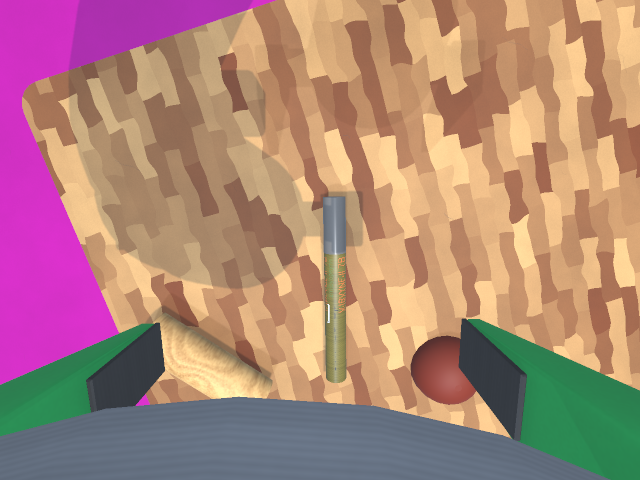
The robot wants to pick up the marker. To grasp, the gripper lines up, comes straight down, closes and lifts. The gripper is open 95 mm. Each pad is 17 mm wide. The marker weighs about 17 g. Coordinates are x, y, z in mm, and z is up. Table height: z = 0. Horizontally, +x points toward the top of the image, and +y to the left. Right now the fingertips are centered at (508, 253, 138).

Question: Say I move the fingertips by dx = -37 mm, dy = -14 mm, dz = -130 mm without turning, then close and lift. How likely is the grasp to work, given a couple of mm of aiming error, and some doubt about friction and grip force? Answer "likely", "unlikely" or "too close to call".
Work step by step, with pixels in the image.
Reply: Open fingertips: (272, 304) and (398, 302)
Their height above the table: 7 mm
Way in: clear.
The fingers overlap it by 9 mm from their tips.
Width at the pads: 15 mm
Once gripped, the pads press on it head-on.
Weight: about 17 g
Center of mass: (335, 291), 10 mm horizontally from the middle of where it's gripped
The pads can hold that.
Answer: likely
